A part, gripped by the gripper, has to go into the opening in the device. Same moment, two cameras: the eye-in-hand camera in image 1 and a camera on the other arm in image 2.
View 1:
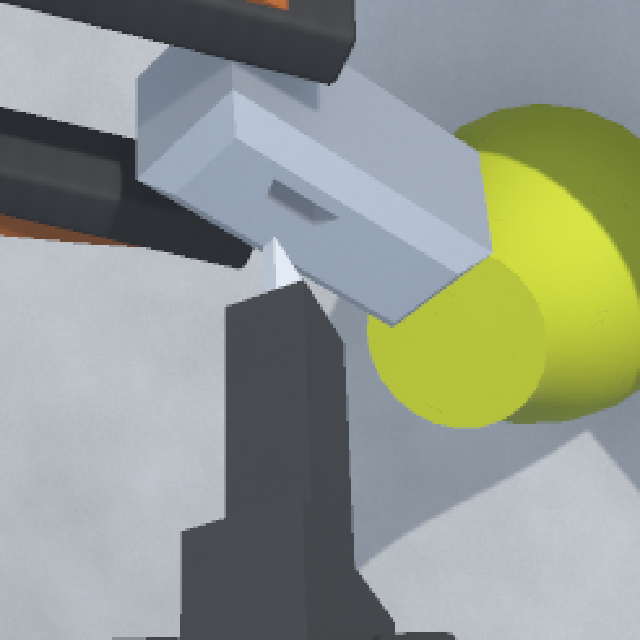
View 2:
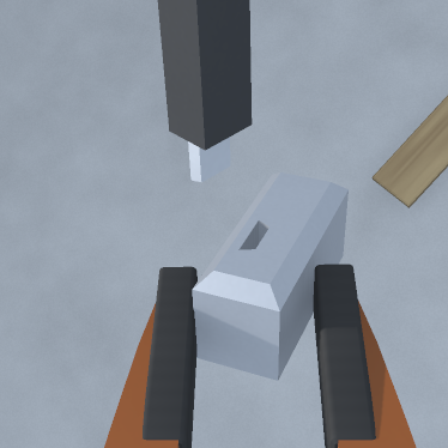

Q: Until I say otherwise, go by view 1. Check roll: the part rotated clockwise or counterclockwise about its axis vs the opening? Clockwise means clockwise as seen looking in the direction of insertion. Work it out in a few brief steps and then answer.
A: Across its tip, its midline runs from (276,267) to (291,261)
Matched to the opening, that would run from (278,268) to (289,259)
So it's rolled about 24° clockwise
Final answer: Clockwise
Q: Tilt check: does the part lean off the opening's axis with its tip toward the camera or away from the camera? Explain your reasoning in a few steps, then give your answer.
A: If it were straight, the part would be seen about 46° from end-on
It's seen about 45° from end-on
Its tail end leans 46 - 45 = 1° toward the camera, so its tip points away from the camera
Final answer: Away
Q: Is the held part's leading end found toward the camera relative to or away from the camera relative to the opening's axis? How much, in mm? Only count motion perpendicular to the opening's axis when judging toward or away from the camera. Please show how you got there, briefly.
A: View 1: tip at (283,264), opening at (298,205)
View 2: tip at (212,172), opening at (255,236)
Let g be the gap along the axis, d the offset away from view 1's camera, and s the offset to the right in view 1
s ≈ -1.6 mm
In view 1 it looks 4.7 mm out along the axis: 0.7 g + 0.71 d = 4.7
In view 2 it looks -5.9 mm across the axis (right is positive): 0.91 d - 0.41 s = -5.9
Solving: g = 14.0 mm, d = -7.2 mm
Final answer: Toward, 7.2 mm
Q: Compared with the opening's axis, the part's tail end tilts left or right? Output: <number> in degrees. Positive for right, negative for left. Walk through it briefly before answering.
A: Tip at (283,264)
30 mm back along its center line: (290,548)
If it were straight, that would be at (300,553)
The difference has a component of 9.7 px left
At about 13.23 px/mm, that's 9.7 / 13.23 = 0.7 mm
Its tail end leans asin(0.7 / 30) = 1° that way, so its tip points right
Final answer: -1
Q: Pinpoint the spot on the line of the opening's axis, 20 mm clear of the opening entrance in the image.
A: (309,372)
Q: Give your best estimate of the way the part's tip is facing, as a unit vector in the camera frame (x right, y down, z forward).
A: [0.05, -0.83, 0.55]
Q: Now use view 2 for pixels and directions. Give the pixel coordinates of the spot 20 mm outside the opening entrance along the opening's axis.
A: (256,116)
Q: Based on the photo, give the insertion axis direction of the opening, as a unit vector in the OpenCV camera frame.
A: [0.06, 0.76, 0.64]
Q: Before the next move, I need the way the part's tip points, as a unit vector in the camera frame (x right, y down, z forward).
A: [0.07, 0.74, 0.67]
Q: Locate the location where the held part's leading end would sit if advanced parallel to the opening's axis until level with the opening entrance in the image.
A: (215,254)
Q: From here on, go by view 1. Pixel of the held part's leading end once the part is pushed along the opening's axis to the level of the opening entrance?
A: (277,148)
